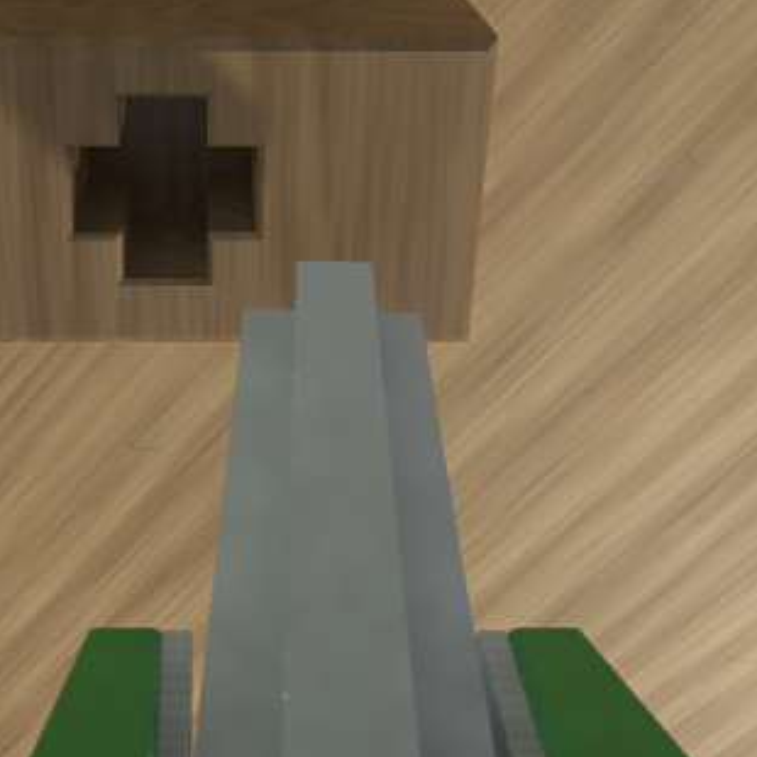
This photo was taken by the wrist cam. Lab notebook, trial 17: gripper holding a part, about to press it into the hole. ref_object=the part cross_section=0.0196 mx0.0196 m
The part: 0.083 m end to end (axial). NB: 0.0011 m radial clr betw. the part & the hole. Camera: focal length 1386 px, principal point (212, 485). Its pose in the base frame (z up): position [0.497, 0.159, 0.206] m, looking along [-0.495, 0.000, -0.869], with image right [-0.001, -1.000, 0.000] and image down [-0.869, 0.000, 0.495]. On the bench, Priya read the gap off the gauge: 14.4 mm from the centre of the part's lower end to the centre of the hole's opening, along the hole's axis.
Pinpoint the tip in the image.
(330, 342)
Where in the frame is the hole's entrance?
(163, 192)
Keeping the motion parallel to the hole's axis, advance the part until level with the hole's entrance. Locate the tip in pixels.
(321, 294)
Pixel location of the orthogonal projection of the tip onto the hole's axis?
(159, 233)
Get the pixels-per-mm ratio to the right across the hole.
8.5
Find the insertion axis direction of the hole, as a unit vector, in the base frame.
[0.00, 0.00, -1.00]
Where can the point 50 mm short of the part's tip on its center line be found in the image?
(336, 594)
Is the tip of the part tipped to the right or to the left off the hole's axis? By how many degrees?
right, 4°
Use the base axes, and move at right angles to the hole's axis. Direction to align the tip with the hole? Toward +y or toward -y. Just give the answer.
+y
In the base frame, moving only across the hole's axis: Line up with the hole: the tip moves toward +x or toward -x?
+x
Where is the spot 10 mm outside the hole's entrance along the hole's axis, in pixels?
(160, 220)
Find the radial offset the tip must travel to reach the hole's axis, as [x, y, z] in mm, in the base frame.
[12.8, 19.0, 0.0]
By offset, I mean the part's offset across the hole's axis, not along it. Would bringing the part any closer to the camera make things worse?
No
